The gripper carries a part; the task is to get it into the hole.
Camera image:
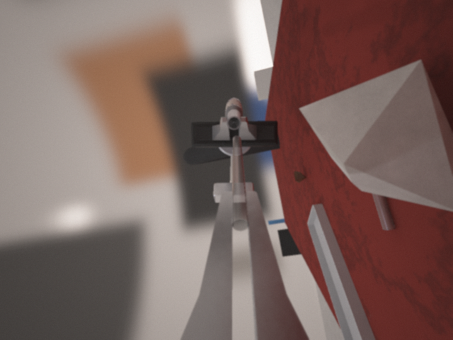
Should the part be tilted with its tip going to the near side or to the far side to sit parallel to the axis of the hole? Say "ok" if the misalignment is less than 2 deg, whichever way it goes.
ok
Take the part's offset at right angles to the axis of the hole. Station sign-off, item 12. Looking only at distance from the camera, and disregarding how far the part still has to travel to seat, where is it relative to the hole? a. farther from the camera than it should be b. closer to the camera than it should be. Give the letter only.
a
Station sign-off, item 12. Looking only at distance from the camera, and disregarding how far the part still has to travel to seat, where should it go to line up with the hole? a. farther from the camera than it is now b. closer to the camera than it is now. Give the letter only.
b
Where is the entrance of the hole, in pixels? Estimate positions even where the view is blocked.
(234, 122)
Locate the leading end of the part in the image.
(236, 139)
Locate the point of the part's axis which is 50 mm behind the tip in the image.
(237, 163)
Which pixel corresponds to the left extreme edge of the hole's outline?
(228, 123)
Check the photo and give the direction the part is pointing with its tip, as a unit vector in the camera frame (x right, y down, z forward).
[0.00, -0.49, 0.87]
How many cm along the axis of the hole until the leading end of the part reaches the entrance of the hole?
Hard to tell when looking along the axis: probably 0.10 to 2.20 cm. A look from the side would settle it.
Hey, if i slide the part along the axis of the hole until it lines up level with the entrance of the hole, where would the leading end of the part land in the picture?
(236, 134)
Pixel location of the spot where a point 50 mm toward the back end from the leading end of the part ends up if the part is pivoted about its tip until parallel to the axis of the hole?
(237, 162)
